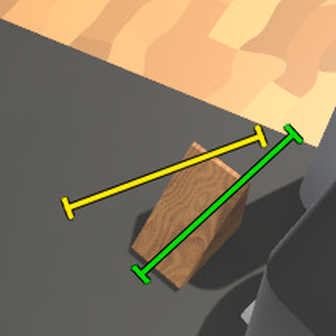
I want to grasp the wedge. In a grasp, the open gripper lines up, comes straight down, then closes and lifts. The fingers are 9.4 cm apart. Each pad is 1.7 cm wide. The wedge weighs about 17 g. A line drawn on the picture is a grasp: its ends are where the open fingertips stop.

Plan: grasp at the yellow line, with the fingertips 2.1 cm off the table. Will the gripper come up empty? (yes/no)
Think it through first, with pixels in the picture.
Open fingertips: (67, 208) and (260, 136)
Way in: clear.
The fingers overlap it by 1.7 cm from their tips.
They meet a corner or a slope.
That's too steep for friction to hold.
Answer: yes
